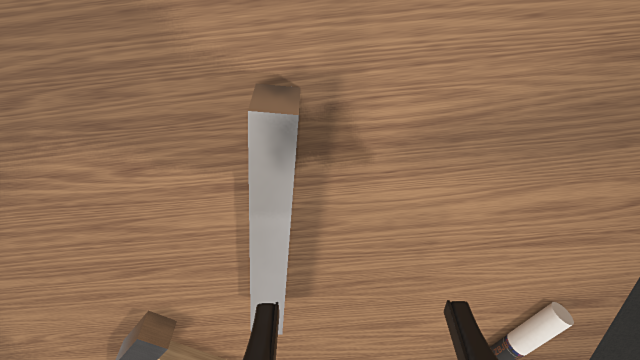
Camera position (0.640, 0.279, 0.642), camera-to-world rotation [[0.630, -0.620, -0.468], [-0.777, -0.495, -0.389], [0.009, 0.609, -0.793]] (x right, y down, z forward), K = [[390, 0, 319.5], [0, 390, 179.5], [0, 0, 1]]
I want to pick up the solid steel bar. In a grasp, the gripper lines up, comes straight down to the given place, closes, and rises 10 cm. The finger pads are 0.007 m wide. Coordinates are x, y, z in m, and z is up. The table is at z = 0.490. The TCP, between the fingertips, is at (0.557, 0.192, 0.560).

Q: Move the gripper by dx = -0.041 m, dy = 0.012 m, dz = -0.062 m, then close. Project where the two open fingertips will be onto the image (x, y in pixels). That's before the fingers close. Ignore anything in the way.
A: (223, 232) and (337, 231)

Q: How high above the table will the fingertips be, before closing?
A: 0.008 m

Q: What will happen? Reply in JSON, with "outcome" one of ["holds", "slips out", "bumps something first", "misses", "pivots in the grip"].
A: {"outcome": "holds"}

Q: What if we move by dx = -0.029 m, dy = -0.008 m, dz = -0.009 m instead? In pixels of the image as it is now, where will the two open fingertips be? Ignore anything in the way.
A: (255, 328) and (397, 327)

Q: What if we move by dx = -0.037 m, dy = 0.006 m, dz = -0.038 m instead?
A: (229, 270) and (354, 269)
